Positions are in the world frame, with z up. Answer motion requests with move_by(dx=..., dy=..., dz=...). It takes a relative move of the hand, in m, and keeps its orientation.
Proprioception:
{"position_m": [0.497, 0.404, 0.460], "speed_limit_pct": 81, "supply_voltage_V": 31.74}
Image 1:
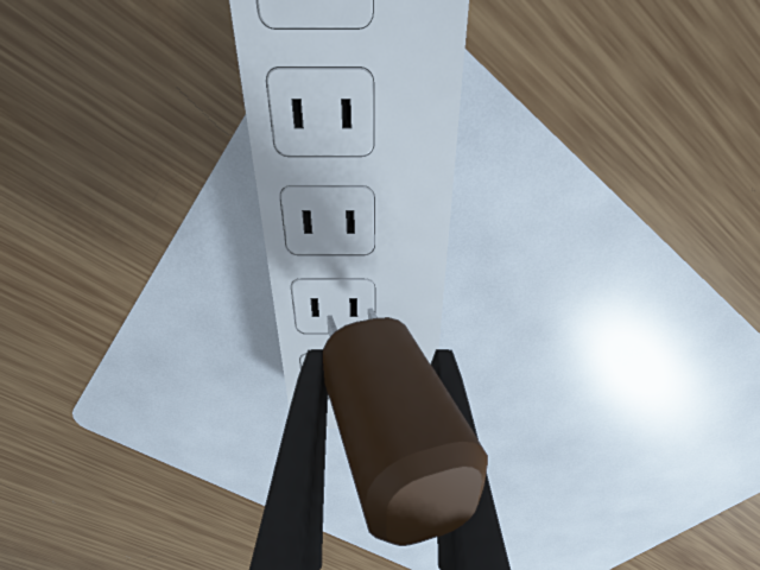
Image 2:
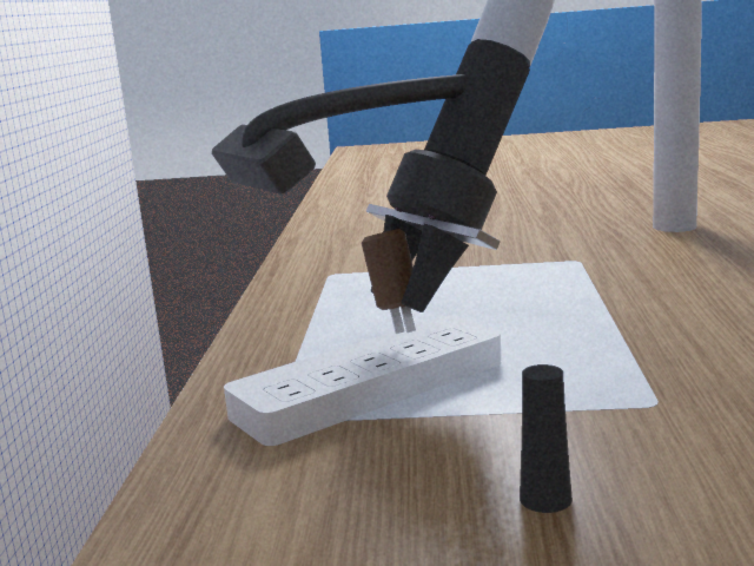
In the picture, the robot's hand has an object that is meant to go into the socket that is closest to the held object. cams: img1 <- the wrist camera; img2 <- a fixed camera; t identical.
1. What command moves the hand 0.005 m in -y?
move_by(dx=0.000, dy=-0.005, dz=0.000)
